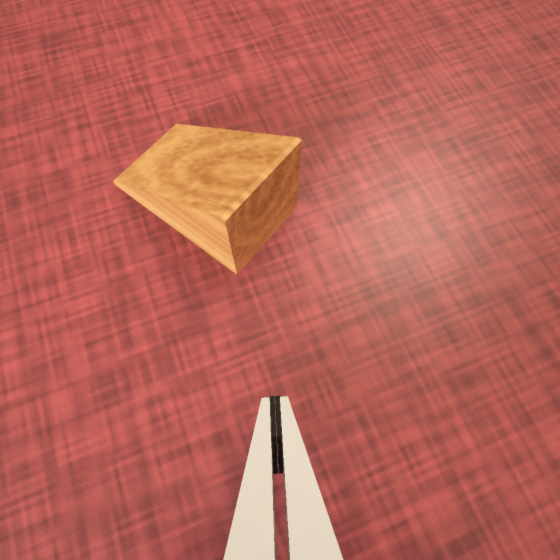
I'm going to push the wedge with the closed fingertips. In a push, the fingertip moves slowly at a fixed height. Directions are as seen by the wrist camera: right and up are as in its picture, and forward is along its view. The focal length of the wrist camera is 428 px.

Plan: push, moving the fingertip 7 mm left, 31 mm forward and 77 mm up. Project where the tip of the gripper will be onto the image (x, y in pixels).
(259, 200)

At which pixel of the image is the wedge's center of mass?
(218, 188)

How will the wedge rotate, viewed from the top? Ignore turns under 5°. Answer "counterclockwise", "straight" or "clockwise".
counterclockwise
